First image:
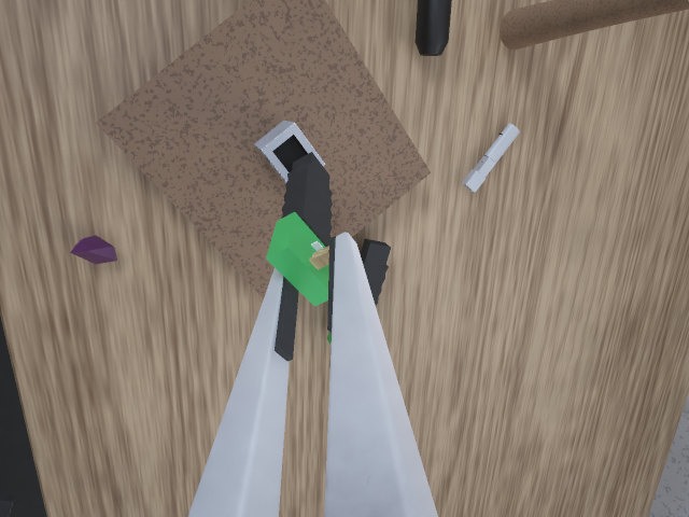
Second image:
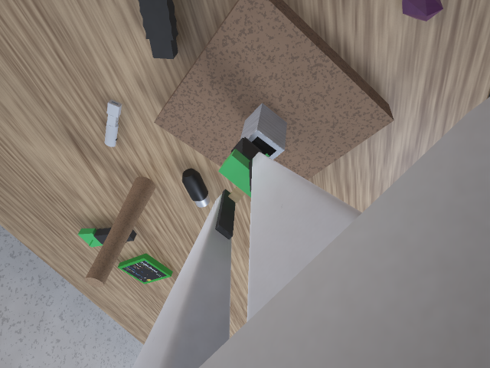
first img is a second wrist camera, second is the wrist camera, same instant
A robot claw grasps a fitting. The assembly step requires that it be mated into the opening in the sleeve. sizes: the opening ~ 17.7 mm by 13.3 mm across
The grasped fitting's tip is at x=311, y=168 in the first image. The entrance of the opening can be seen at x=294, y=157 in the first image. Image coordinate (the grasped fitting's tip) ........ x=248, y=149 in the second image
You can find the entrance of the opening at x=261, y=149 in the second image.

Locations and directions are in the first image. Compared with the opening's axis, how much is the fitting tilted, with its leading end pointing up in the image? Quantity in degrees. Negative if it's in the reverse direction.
23.7

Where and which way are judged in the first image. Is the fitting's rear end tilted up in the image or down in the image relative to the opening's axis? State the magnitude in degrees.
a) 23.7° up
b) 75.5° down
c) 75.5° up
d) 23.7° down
d

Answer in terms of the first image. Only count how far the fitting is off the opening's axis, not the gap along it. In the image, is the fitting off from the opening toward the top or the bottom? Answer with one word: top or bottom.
bottom

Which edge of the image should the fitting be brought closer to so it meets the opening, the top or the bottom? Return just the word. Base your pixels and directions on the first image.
top

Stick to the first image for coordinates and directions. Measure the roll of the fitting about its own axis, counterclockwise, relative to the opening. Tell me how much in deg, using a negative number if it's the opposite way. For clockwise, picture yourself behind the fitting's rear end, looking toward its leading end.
-0.5

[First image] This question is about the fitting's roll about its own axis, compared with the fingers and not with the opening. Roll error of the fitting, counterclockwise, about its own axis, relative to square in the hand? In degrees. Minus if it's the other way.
0.2
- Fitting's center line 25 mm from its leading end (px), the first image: x=309, y=197
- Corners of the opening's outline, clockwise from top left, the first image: x=272, y=151, x=293, y=134, x=315, y=163, x=294, y=179
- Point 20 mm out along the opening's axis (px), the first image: x=301, y=162
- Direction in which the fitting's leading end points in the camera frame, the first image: [-0.01, -0.68, 0.73]
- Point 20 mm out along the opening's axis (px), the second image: x=257, y=167
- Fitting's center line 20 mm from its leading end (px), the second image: x=248, y=156
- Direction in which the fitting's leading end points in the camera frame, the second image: [0.00, -0.31, 0.95]
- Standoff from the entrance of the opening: 5.5 mm
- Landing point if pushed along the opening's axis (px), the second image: x=249, y=145
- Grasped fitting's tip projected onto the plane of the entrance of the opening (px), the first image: x=309, y=166
